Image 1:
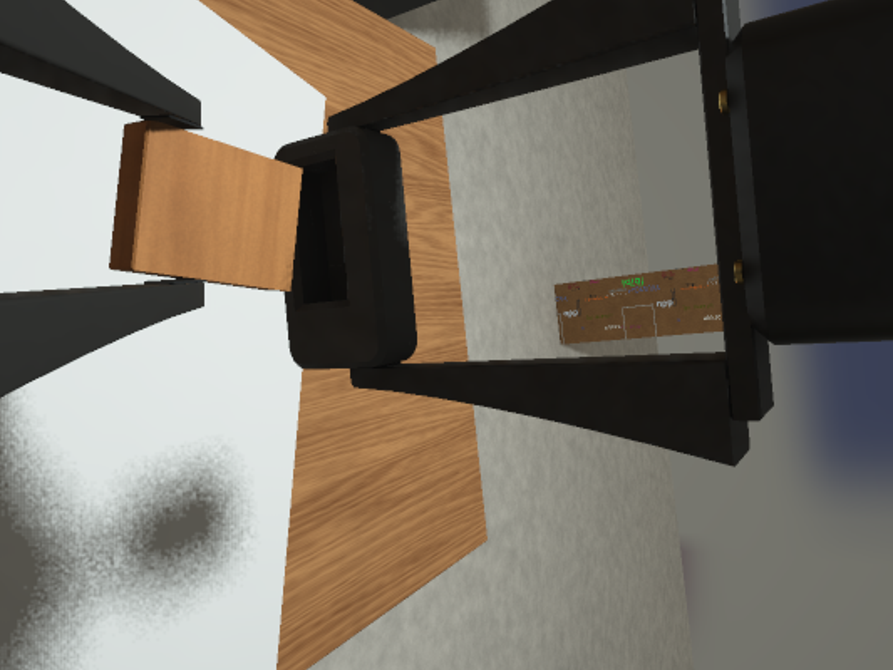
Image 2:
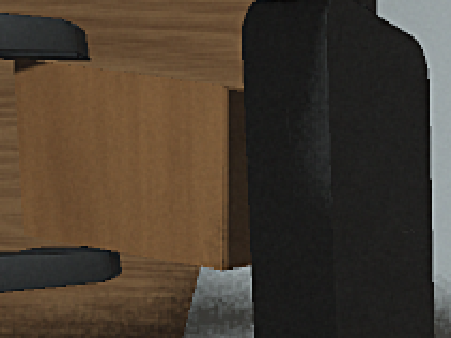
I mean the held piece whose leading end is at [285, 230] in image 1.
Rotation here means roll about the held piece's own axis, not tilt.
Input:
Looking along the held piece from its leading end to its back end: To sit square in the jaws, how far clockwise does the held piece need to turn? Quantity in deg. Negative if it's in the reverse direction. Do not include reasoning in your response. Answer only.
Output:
0
